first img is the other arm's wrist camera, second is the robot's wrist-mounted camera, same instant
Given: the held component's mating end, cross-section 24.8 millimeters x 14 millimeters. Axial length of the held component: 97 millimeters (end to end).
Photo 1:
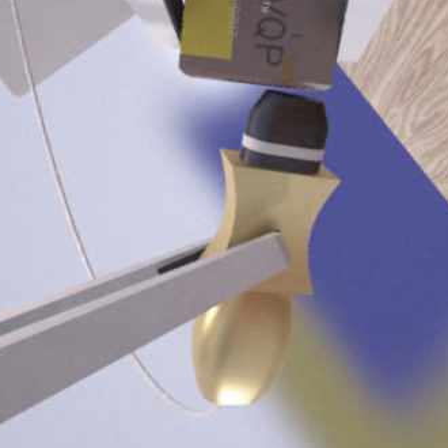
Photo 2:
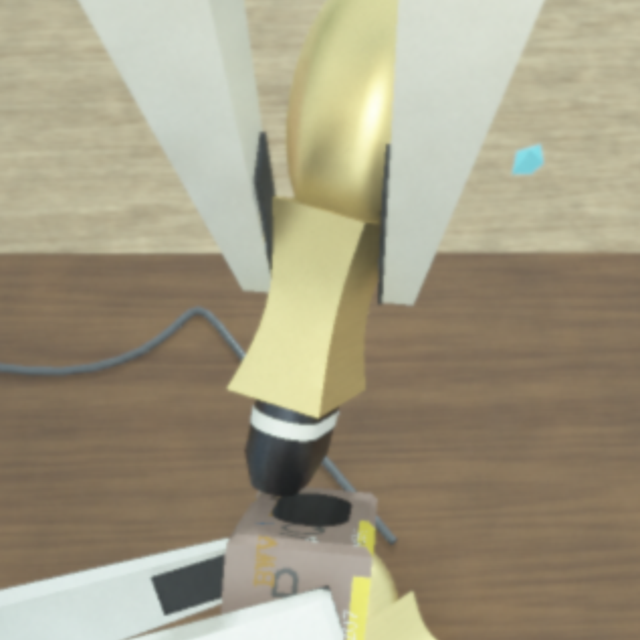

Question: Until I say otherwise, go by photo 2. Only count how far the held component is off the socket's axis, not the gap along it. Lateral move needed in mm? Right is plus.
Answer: 7 mm

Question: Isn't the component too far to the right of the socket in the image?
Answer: No

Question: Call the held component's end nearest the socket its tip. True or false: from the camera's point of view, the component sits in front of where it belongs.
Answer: False

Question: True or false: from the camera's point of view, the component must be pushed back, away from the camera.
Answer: False

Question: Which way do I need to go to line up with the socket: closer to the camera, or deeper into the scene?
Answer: Closer to the camera.

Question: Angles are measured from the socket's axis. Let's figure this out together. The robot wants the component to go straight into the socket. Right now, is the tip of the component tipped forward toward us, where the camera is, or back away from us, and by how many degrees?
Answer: Back away from us, 7 degrees.

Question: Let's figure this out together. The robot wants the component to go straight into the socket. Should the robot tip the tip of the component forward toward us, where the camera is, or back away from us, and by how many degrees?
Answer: Forward toward us, 7 degrees.

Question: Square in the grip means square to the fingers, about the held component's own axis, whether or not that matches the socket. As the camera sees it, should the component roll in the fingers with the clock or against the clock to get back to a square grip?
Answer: against the clock

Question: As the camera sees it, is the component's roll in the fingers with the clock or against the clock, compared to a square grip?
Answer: with the clock

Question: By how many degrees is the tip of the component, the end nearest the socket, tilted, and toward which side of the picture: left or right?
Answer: 7° to the left

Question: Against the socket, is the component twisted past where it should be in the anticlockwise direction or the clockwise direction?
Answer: clockwise

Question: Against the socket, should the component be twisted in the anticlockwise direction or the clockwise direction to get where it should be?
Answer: anticlockwise
